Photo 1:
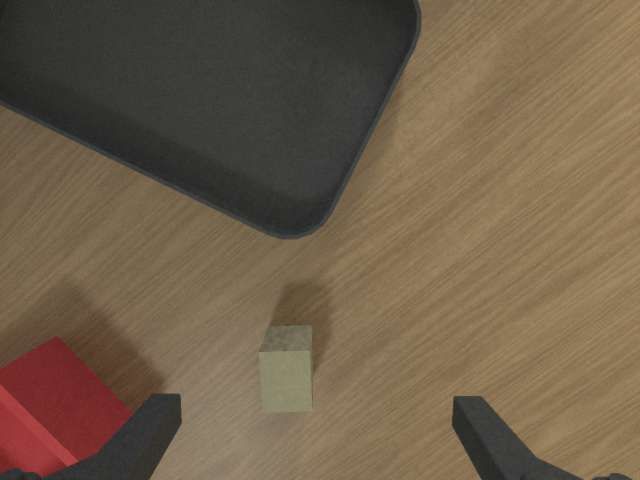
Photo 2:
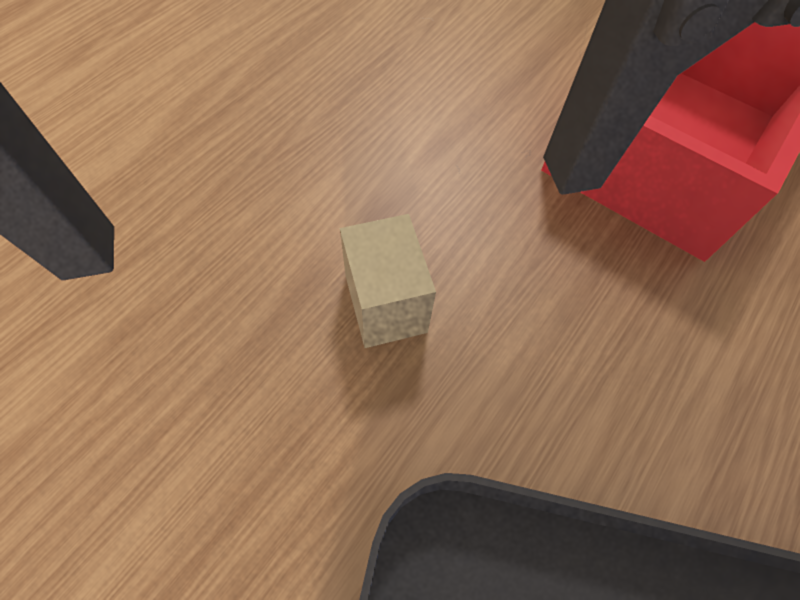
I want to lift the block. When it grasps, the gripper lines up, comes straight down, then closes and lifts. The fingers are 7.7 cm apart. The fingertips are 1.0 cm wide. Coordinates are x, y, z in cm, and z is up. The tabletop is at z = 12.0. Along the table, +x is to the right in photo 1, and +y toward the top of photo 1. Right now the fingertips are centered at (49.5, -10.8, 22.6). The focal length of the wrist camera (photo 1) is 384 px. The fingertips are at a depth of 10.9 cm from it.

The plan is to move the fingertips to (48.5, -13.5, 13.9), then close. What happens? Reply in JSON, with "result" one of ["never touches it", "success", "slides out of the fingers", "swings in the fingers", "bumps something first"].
{"result": "success"}

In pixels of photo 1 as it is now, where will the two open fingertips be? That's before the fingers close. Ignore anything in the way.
(226, 356) and (374, 358)

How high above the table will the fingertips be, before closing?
1.9 cm

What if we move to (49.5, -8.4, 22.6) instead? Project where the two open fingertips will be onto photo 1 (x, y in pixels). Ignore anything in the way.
(176, 325) and (457, 328)
